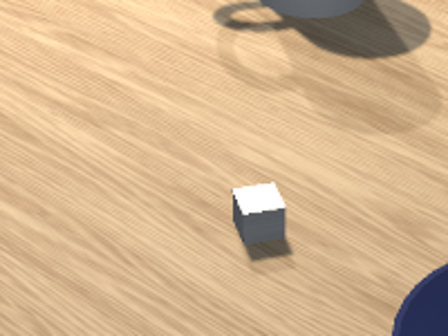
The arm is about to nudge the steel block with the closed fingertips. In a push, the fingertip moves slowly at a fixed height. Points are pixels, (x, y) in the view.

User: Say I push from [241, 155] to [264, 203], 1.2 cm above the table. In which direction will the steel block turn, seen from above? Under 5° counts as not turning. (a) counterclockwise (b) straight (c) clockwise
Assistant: c
